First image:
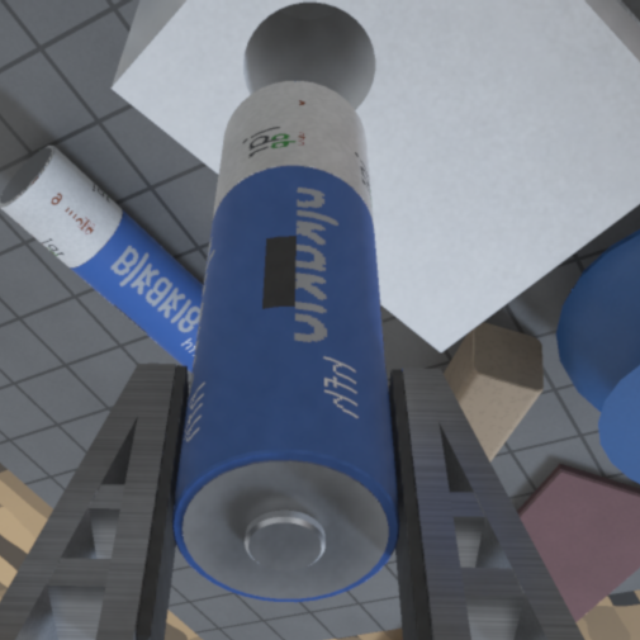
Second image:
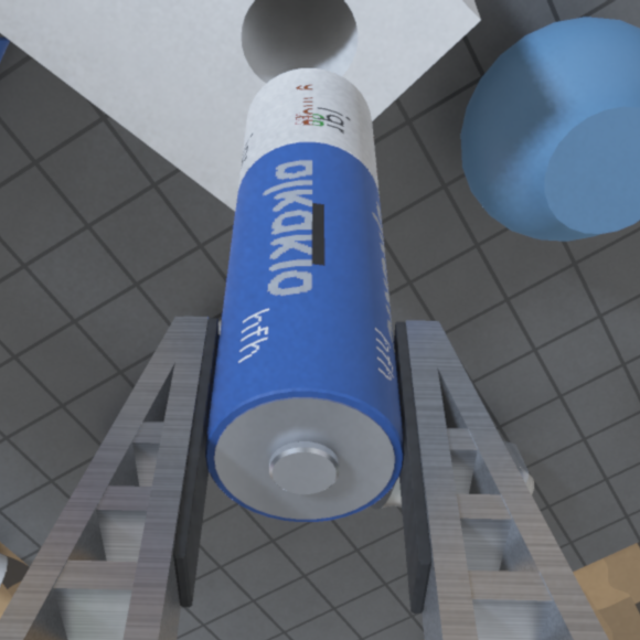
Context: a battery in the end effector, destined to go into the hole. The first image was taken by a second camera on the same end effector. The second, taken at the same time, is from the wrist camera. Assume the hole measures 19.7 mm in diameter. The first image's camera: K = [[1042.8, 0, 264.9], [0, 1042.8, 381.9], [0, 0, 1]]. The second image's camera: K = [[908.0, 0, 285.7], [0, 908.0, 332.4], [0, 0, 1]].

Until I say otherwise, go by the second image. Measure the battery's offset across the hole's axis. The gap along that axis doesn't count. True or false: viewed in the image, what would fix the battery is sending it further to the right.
False
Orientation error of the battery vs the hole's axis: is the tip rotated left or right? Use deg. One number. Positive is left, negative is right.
+0.2
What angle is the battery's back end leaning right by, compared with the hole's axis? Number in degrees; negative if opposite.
+0.2
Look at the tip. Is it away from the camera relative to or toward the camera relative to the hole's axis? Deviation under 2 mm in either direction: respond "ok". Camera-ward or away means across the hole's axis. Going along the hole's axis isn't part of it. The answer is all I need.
ok
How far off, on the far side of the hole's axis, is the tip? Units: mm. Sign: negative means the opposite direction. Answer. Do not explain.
+2
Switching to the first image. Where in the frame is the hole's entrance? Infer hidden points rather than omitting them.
(309, 67)
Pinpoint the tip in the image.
(294, 147)
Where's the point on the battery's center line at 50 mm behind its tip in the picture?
(288, 409)
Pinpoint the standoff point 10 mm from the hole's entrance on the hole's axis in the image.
(309, 97)
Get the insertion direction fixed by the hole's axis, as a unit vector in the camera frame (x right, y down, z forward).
[0.03, -0.65, 0.76]
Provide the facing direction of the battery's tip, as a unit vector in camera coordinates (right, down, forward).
[0.03, -0.65, 0.76]
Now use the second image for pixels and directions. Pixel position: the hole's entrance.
(299, 39)
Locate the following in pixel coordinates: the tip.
(309, 126)
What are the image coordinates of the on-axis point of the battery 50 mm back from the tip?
(305, 354)
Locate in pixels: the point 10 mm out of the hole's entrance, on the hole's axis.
(298, 64)
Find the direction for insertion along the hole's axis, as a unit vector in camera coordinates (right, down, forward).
[0.03, -0.65, 0.76]
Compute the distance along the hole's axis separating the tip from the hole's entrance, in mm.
28 mm
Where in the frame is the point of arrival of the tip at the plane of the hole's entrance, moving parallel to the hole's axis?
(310, 48)
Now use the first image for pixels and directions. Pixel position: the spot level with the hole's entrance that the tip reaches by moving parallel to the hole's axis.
(296, 57)
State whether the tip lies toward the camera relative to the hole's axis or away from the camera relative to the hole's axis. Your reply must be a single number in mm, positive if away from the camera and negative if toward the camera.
-2
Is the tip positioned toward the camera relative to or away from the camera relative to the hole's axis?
Toward
